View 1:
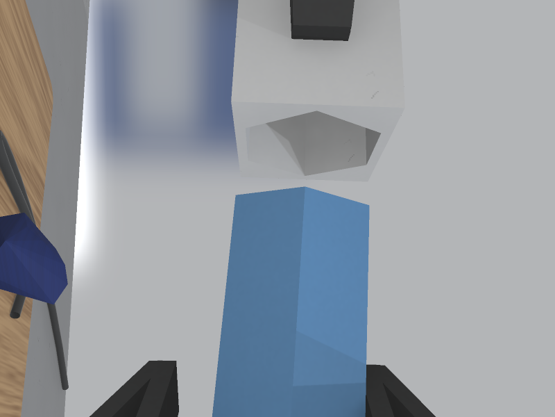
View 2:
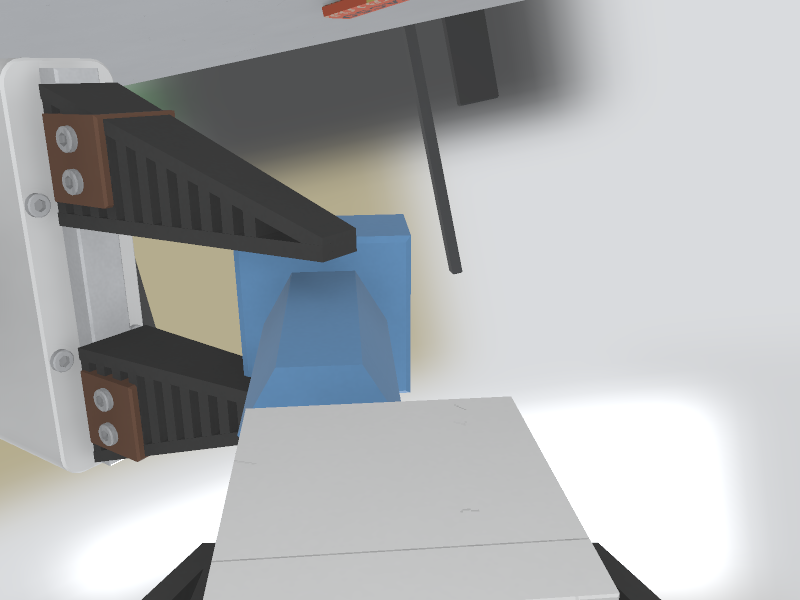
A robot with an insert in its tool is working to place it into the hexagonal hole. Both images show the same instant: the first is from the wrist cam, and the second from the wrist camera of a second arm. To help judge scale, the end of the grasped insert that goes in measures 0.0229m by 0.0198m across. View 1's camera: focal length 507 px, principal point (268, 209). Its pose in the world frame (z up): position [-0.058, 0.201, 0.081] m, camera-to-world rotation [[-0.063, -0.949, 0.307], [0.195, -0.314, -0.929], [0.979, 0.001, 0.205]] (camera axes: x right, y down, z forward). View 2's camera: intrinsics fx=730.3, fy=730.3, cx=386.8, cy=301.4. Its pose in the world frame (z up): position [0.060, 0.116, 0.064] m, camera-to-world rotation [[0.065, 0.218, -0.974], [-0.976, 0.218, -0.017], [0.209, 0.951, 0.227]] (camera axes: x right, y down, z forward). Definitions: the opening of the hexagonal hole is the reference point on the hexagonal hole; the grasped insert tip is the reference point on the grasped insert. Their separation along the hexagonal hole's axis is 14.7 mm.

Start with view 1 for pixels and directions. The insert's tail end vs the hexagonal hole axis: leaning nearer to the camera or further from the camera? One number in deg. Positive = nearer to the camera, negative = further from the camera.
-1
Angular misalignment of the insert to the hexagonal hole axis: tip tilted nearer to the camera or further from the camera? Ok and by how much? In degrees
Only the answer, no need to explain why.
1° nearer
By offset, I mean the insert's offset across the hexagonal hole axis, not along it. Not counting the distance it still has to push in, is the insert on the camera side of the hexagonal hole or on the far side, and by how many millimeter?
On the camera side, 7.2 mm.
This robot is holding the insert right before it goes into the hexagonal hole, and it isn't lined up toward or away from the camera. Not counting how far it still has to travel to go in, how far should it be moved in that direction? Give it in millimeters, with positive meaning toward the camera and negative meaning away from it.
-7.2 mm
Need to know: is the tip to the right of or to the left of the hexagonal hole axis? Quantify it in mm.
1.5 mm left
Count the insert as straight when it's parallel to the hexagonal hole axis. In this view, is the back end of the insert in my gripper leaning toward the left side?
Yes
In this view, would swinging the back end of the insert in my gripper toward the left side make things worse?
Yes
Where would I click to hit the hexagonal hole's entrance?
(310, 147)
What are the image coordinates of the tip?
(299, 211)
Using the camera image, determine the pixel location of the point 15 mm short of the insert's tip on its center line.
(293, 307)
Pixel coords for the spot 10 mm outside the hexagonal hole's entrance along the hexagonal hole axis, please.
(309, 199)
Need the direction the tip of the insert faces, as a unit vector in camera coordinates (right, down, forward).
[0.08, -0.95, 0.31]
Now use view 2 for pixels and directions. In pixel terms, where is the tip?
(322, 431)
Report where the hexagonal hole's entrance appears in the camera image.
(381, 503)
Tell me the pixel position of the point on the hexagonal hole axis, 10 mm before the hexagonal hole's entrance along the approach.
(376, 459)
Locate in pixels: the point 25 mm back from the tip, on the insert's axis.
(324, 354)
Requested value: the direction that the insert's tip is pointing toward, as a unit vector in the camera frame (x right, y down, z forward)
[0.07, 0.36, -0.93]
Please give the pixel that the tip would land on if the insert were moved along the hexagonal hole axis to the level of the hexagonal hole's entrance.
(321, 492)
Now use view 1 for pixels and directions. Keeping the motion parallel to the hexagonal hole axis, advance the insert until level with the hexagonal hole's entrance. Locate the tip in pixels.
(301, 128)
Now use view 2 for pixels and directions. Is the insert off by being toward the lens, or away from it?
Toward the lens, 2.2 mm.
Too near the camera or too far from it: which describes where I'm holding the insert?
Too near the camera.
